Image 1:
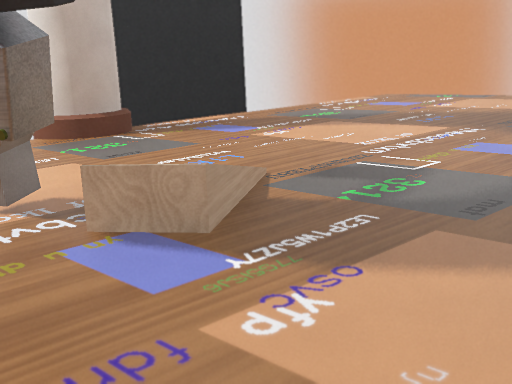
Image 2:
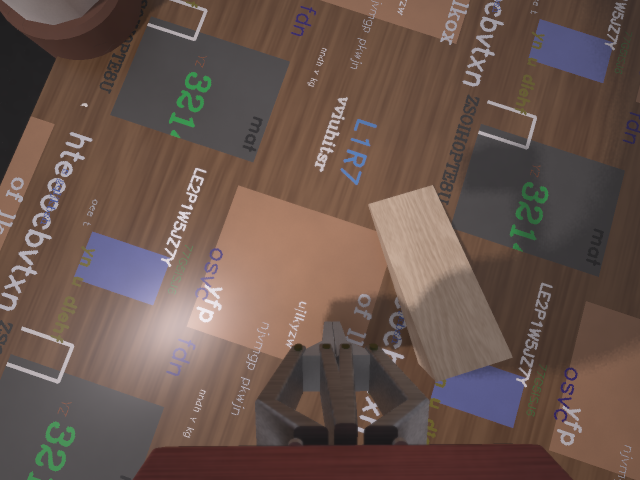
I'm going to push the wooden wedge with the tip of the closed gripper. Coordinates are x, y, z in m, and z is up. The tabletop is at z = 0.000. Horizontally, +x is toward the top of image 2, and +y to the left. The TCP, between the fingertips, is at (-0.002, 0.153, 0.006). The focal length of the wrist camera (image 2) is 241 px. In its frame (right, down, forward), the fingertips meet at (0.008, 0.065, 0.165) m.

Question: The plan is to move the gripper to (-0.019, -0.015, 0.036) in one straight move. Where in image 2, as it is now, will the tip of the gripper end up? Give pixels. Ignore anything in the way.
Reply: (636, 382)

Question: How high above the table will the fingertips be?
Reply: 0.036 m

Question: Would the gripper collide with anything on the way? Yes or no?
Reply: Yes

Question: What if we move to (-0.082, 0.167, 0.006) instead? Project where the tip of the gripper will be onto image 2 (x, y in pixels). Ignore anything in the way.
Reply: (311, 460)
